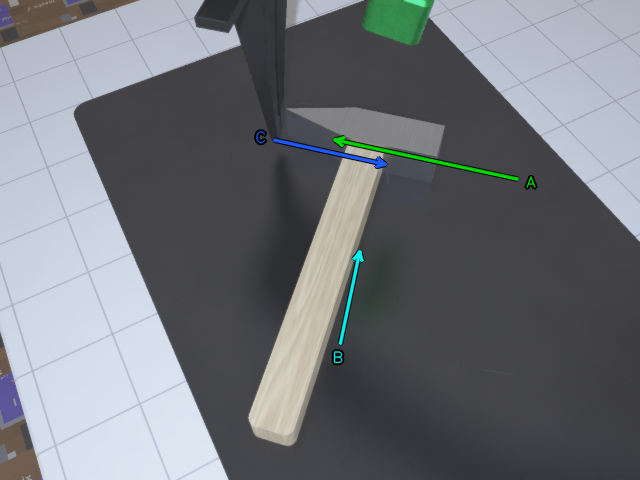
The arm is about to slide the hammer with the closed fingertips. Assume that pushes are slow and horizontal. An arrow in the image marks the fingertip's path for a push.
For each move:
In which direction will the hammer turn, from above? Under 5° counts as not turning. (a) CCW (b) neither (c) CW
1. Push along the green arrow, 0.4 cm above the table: a
